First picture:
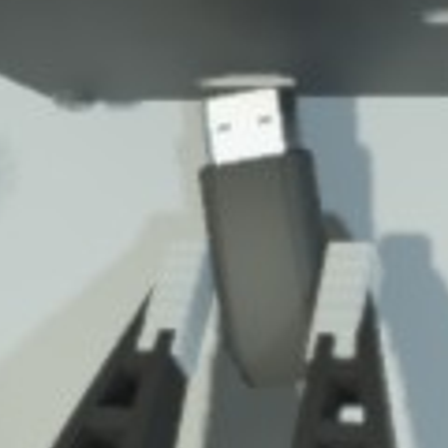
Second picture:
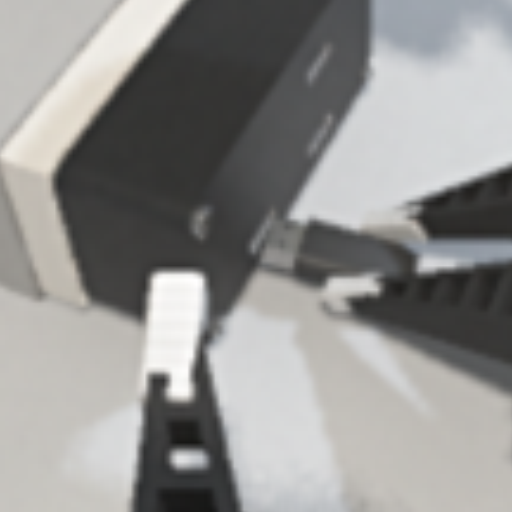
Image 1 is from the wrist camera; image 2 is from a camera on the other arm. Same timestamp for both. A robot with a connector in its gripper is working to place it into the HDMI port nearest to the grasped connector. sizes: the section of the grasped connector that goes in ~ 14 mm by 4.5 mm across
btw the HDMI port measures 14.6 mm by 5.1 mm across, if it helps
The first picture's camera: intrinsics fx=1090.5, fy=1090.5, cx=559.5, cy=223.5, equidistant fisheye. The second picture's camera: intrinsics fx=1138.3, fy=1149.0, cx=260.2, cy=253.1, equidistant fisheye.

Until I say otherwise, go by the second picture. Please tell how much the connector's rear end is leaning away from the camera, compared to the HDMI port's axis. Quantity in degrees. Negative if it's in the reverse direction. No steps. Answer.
11.9
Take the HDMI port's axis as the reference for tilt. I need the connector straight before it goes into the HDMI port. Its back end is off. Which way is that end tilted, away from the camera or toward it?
Away from the camera.
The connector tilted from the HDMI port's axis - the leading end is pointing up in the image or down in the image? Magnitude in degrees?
down, 3.0°
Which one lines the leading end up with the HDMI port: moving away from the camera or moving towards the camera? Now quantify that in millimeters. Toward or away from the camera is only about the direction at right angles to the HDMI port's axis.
towards, 1.6 mm
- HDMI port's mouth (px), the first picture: (242, 81)
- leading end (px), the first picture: (245, 95)
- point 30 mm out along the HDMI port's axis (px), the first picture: (231, 298)
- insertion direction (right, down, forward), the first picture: [0.01, -0.99, 0.11]
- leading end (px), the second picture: (268, 236)
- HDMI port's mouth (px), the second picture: (263, 229)
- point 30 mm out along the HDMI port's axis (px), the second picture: (367, 265)
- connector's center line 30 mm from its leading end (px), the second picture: (376, 267)
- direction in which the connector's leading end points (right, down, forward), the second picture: [-0.96, -0.27, 0.10]
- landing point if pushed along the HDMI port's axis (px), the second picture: (263, 234)
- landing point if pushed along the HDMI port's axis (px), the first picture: (246, 84)
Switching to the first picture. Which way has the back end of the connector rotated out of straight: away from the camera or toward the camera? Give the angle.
Away from the camera, 4.4°
